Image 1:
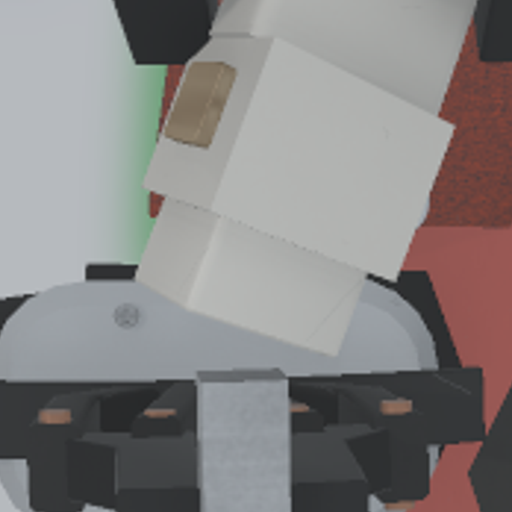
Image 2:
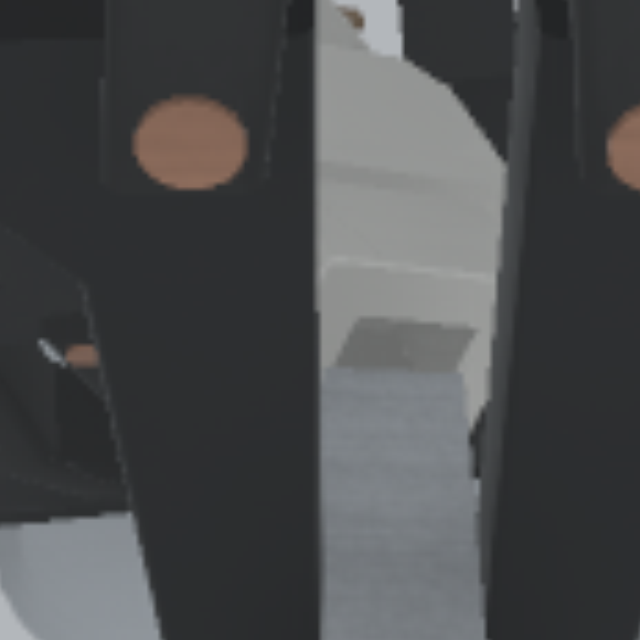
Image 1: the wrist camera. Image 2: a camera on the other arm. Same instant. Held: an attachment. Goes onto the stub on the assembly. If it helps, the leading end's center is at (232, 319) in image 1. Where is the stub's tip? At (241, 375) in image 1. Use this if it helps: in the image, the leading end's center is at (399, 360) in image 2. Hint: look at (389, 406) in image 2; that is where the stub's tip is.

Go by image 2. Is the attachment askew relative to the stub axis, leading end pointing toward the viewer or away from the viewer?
Away
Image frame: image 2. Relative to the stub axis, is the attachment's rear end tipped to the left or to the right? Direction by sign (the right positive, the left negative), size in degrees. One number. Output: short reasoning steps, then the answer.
Leading end at (399, 360)
10 mm back along its center line: (342, 271)
If it were straight, that would be at (394, 272)
The difference has a component of 51.6 px to the left
At about 14.17 px/mm, that's 51.6 / 14.17 = 3.6 mm
Its rear end leans asin(3.6 / 10) = 21° that way, so its leading end points to the right
So: -21
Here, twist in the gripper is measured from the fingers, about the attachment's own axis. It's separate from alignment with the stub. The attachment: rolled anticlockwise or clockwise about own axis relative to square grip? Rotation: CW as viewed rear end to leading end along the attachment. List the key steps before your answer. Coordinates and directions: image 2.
Across its leading end, its midline runs from (356, 445) to (445, 271)
Square in the fingers, that would run from (409, 435) to (388, 279)
So it's rolled about 32° anticlockwise
So: Anticlockwise
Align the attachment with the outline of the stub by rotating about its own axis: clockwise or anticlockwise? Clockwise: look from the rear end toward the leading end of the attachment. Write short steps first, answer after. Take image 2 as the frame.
Across its leading end, its midline runs from (356, 445) to (445, 271)
Matched to the stub, that would run from (389, 442) to (410, 273)
So it's rolled about 20° anticlockwise
So: Clockwise
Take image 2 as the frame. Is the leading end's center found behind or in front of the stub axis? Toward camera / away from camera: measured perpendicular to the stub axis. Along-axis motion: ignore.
Behind
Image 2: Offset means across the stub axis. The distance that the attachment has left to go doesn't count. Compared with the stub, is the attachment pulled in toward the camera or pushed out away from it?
Pushed out
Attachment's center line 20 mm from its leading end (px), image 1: (301, 138)
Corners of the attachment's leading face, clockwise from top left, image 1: (130, 278), (271, 326), (339, 360), (185, 310)
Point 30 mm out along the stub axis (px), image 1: (238, 87)
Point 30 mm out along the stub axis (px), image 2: (377, 152)
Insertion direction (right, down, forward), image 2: [0.01, 0.74, -0.67]
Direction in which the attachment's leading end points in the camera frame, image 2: [0.38, 0.73, -0.57]
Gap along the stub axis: 6.2 mm
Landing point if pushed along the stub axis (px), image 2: (402, 420)
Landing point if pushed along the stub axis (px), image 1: (233, 378)
